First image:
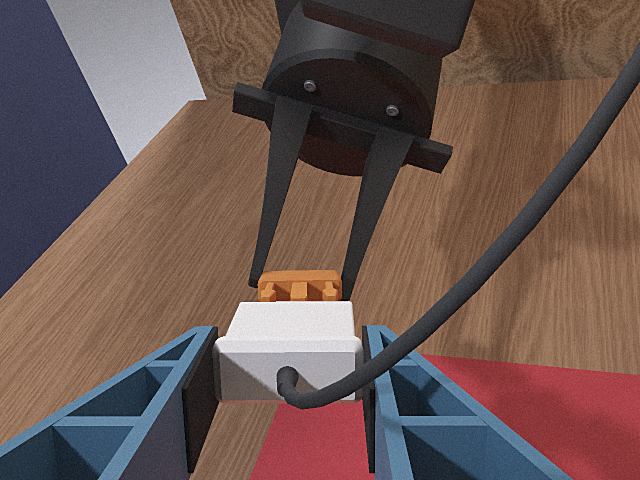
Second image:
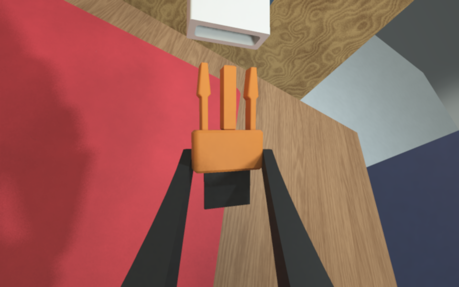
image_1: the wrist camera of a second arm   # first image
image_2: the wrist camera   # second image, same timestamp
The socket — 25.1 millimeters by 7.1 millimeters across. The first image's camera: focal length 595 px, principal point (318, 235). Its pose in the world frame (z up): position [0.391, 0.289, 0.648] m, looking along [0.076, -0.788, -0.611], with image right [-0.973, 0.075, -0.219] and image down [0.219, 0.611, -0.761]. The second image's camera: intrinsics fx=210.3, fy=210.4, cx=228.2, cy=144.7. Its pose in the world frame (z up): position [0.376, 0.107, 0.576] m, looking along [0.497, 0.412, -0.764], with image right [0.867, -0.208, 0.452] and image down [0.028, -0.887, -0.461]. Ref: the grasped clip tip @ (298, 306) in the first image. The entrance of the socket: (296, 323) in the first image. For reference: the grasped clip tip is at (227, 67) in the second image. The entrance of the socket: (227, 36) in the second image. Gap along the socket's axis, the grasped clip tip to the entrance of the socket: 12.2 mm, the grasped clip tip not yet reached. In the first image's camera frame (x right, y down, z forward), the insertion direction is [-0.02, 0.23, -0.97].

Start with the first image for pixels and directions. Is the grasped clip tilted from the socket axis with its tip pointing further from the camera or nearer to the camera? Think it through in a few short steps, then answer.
Tip at (298, 306)
30 mm back along its center line: (300, 287)
If it were straight, that would be at (303, 275)
The difference has a component of 11.9 px further from the camera
At about 2.82 px/mm, that's 11.9 / 2.82 = 4.2 mm
Its rear end leans asin(4.2 / 30) = 8° that way, so its tip points nearer to the camera
=> Nearer
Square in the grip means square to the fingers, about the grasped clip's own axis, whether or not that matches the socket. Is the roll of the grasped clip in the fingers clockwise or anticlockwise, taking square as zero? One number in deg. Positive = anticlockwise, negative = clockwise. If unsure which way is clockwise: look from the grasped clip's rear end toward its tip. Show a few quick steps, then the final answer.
Across its tip, its midline runs from (261, 307) to (335, 305)
Square in the fingers, that would run from (263, 296) to (334, 316)
So it's rolled about 17° clockwise
=> -17
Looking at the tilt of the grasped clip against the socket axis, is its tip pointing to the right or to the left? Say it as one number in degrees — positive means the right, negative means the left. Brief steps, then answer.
Tip at (298, 306)
30 mm back along its center line: (300, 287)
If it were straight, that would be at (303, 275)
The difference has a component of 1.6 px to the left
At about 2.96 px/mm, that's 1.6 / 2.96 = 0.5 mm
Its rear end leans asin(0.5 / 30) = 1° that way, so its tip points to the right
=> 1
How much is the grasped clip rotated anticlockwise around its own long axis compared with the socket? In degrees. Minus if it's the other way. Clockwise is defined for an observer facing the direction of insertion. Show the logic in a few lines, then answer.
Across its tip, its midline runs from (261, 307) to (335, 305)
Matched to the socket, that would run from (261, 307) to (335, 305)
So it's rolled about 0°
=> 0
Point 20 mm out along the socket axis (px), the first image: (300, 298)
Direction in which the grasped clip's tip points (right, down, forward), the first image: [0.02, 0.10, -1.00]
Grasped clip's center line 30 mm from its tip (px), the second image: (227, 145)
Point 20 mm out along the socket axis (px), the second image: (227, 87)
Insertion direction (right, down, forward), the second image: [0.00, -1.00, 0.05]
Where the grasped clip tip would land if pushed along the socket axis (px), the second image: (227, 35)
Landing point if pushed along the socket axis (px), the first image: (296, 322)
